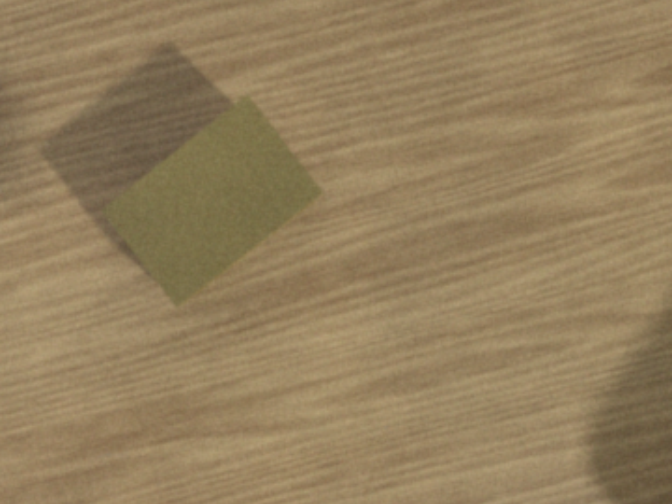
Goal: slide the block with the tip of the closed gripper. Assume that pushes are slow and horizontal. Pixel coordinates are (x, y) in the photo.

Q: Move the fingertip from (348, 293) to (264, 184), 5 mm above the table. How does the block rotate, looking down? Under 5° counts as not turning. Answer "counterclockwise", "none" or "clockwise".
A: counterclockwise
